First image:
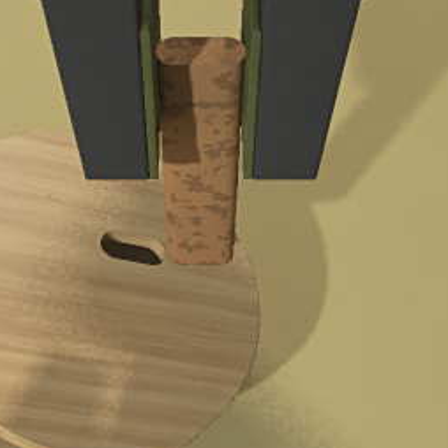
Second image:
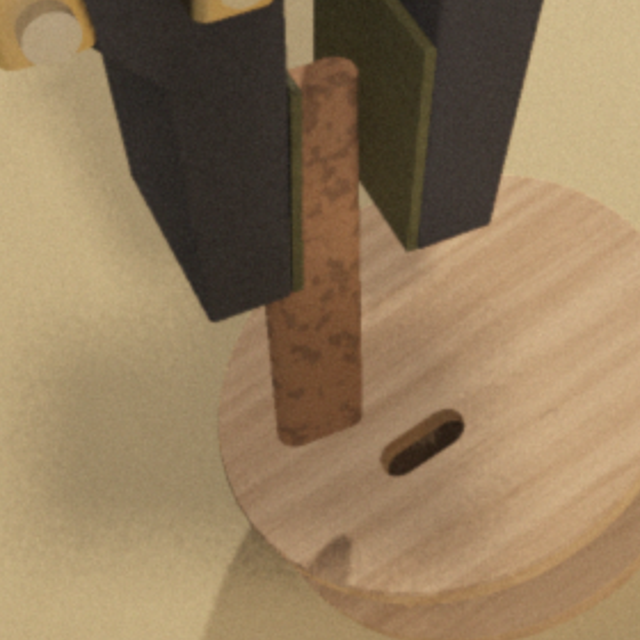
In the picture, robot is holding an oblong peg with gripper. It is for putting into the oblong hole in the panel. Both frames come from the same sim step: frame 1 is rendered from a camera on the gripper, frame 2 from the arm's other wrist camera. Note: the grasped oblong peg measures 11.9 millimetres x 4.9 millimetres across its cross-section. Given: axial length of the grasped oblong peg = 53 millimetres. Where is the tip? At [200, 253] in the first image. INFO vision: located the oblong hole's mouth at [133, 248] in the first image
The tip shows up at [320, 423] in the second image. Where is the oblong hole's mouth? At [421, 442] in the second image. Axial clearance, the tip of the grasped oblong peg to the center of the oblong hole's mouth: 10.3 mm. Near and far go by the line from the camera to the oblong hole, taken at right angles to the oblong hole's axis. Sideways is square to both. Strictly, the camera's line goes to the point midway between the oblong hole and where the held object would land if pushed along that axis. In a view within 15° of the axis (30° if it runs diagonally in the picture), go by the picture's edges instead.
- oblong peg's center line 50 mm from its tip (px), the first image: [200, 66]
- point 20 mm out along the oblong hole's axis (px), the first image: [169, 194]
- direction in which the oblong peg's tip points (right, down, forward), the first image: [0.00, 0.44, 0.90]
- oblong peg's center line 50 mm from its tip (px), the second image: [302, 107]
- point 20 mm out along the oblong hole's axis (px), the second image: [371, 367]
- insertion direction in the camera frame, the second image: [0.38, 0.44, 0.82]
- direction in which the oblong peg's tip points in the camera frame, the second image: [0.04, 0.60, 0.80]
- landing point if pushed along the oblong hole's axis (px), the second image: [347, 458]
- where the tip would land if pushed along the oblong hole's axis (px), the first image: [180, 278]
